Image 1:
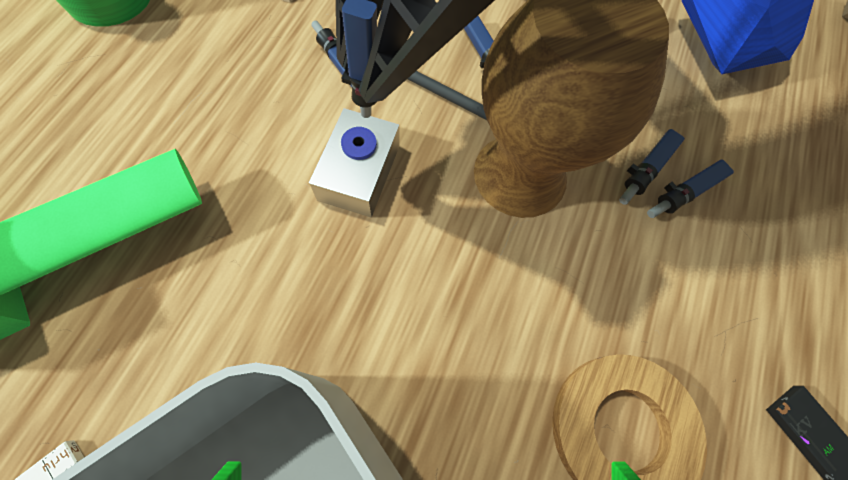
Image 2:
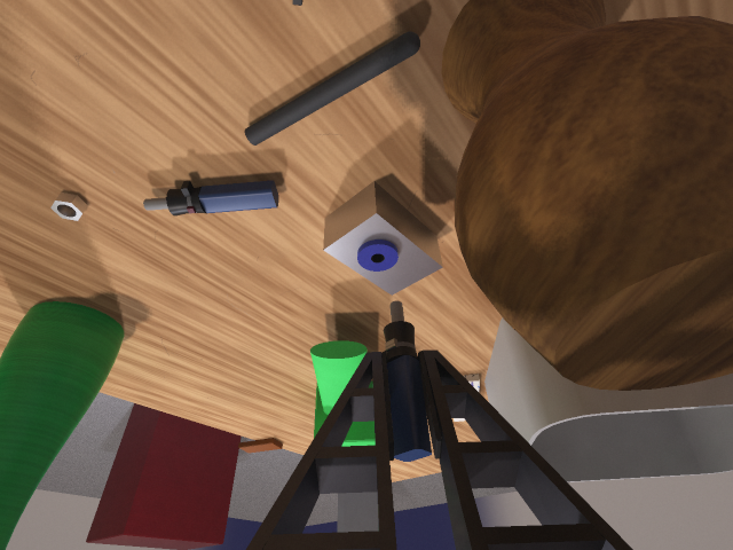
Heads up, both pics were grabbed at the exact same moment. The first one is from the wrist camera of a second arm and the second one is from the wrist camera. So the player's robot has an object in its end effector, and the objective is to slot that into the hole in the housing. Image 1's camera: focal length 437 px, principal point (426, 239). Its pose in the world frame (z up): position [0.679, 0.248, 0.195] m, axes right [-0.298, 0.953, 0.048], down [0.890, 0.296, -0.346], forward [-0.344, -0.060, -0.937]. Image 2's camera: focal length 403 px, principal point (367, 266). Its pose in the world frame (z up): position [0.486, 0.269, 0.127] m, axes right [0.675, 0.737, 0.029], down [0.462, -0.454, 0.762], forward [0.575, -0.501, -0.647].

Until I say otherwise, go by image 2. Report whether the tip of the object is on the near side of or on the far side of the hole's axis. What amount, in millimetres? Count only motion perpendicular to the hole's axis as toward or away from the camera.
Near side, 3.0 mm
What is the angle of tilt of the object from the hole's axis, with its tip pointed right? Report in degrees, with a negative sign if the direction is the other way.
-1
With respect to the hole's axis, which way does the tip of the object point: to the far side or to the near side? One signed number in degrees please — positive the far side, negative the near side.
2
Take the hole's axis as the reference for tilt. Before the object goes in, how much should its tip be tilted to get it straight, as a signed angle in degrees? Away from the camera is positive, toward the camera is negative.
-2°
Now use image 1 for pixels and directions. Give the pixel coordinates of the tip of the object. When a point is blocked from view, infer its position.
(366, 113)
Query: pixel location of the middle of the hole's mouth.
(358, 141)
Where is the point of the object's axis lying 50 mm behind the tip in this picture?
(359, 8)
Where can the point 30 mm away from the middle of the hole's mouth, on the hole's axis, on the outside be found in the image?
(351, 99)
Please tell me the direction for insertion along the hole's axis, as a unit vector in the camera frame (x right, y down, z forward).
[-0.05, 0.35, 0.94]
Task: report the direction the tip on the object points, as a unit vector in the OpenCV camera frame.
[-0.09, 0.36, 0.93]
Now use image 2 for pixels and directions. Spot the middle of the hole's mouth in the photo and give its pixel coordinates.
(377, 258)
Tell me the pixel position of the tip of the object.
(396, 304)
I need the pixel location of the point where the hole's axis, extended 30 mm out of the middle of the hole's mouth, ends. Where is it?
(381, 322)
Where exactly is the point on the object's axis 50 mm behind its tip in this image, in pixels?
(412, 453)
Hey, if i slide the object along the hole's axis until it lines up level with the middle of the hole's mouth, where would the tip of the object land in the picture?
(391, 252)
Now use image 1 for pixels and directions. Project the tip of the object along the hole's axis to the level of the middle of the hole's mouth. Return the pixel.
(370, 147)
